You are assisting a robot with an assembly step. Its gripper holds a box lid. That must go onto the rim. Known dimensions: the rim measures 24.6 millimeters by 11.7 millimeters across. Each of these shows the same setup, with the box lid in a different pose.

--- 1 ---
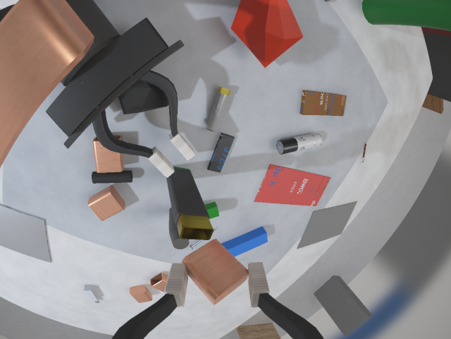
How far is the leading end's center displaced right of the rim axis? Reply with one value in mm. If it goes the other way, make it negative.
-2.6
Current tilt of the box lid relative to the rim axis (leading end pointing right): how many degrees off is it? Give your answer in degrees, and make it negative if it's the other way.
-21
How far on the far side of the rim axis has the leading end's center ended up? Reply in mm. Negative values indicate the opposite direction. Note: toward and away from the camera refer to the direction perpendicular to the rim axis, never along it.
2.5
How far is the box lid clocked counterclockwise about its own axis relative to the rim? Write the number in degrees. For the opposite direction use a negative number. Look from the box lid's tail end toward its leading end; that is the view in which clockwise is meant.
20
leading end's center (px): (199, 253)

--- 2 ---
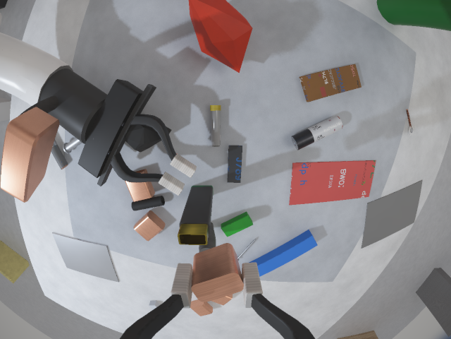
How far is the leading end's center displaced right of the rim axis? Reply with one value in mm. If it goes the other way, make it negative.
19.0
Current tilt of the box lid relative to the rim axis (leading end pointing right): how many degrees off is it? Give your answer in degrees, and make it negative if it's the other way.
-3
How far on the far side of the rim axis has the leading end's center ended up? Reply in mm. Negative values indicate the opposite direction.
-4.9
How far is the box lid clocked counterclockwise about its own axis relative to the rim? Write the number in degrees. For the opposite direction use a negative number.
20
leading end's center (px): (215, 257)

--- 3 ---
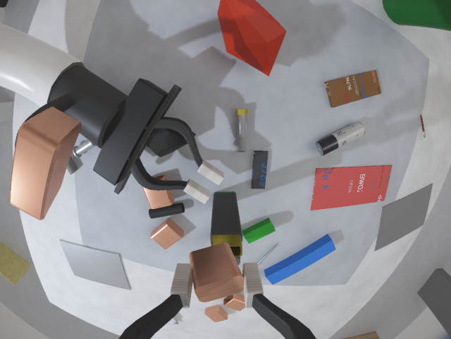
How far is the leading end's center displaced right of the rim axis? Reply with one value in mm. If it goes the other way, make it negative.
-12.3
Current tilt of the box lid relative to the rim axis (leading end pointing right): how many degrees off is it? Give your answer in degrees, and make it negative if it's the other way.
-13
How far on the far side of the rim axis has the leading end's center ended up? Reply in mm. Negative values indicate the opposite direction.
-7.3
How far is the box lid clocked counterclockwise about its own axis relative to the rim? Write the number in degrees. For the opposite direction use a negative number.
10
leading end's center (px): (210, 255)

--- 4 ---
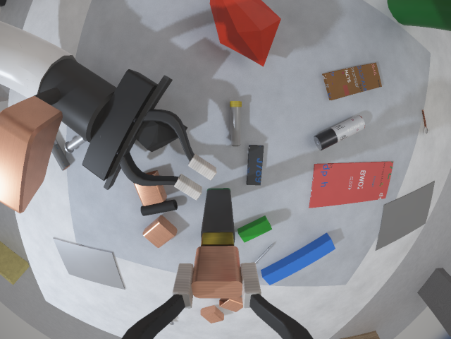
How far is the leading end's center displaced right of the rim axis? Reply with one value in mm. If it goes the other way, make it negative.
0.0
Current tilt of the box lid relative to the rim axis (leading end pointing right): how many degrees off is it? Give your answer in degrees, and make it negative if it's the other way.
0
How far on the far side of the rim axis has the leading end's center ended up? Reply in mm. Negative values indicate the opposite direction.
0.0
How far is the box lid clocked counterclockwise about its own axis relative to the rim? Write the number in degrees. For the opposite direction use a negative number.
0
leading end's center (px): (217, 254)

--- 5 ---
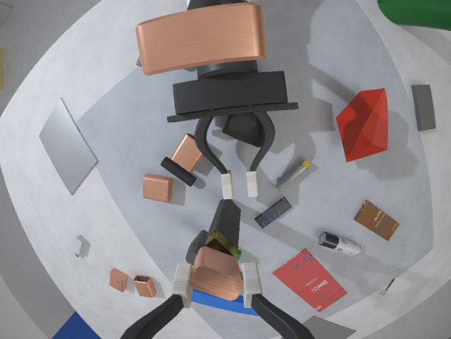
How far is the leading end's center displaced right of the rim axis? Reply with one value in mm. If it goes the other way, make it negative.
-1.3
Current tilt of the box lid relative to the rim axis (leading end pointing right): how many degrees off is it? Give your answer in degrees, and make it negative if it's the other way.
-6
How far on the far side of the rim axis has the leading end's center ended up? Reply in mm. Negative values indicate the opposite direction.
1.8
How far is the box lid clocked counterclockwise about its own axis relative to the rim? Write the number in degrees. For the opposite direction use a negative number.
24
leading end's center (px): (216, 261)

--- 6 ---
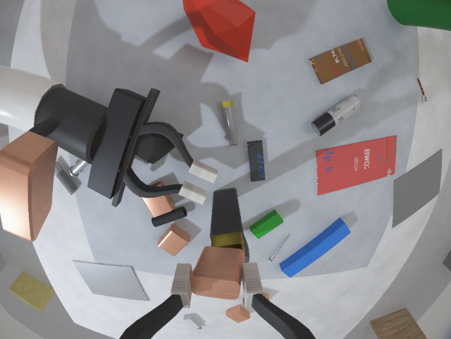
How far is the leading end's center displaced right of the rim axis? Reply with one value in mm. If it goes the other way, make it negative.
-3.3
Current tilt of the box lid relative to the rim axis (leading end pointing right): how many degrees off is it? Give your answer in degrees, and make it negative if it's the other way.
11
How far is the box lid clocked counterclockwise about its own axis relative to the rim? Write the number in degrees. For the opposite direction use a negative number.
-9
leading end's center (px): (223, 256)

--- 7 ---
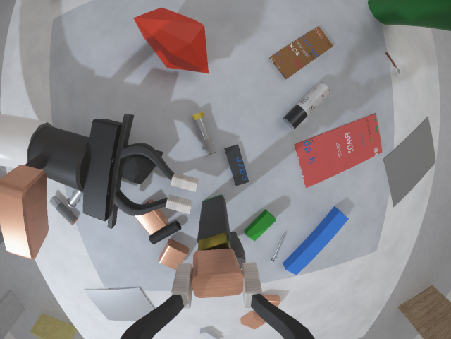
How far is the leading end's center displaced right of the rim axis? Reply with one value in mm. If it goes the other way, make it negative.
-0.2
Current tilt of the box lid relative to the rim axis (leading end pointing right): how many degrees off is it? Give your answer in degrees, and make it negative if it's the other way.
-4
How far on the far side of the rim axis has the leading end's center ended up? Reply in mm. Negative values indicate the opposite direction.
-0.3
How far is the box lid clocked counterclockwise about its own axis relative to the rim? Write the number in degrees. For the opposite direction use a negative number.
-19
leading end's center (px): (214, 259)
